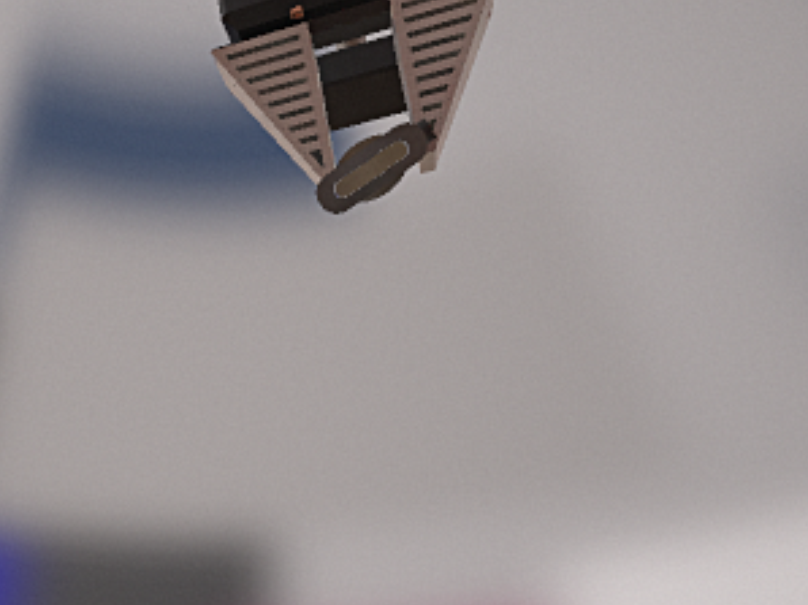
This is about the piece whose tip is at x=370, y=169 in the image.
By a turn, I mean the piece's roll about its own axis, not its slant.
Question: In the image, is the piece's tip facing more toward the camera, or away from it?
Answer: Toward

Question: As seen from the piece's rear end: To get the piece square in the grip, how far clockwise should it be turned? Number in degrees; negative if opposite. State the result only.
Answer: -21.4
